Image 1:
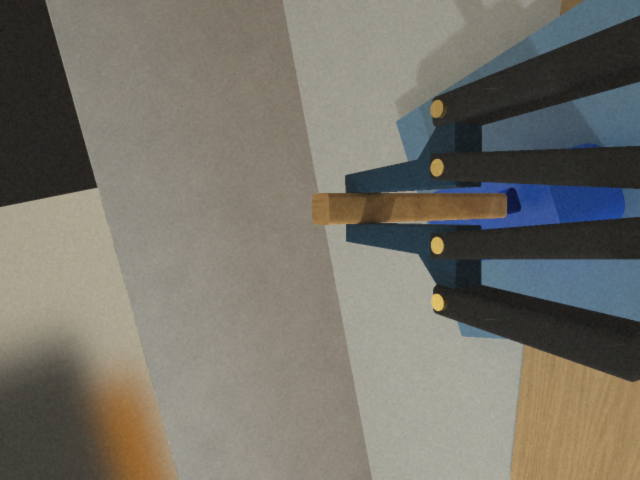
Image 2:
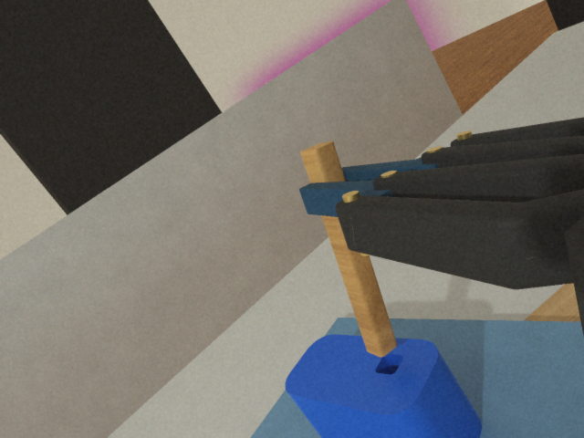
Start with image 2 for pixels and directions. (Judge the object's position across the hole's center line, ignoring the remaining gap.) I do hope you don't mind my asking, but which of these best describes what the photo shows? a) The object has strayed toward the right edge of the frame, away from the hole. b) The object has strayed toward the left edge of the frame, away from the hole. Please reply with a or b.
a
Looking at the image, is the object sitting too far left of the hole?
No
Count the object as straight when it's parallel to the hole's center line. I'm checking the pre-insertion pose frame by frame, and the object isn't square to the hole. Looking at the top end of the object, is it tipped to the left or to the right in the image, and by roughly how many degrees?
To the right, about 13°
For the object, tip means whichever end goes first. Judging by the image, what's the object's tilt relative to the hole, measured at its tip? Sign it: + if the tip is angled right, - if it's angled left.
-13°
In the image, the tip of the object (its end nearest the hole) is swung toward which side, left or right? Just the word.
left
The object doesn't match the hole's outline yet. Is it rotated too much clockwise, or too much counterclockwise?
It's rotated too much clockwise.
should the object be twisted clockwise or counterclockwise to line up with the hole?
counterclockwise
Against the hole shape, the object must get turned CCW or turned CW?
CCW
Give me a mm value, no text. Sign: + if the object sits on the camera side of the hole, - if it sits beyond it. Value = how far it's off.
1.6
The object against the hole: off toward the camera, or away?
toward the camera
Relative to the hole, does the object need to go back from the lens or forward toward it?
Back from the lens, 1.6 mm.
